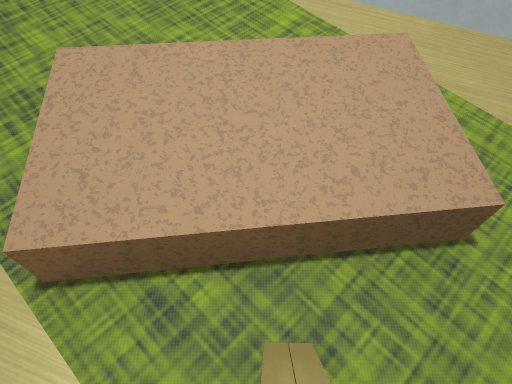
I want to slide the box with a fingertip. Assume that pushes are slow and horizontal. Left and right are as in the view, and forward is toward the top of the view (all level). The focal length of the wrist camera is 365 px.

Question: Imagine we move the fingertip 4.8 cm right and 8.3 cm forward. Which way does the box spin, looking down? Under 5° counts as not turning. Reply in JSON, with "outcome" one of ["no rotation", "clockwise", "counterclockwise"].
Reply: {"outcome": "counterclockwise"}
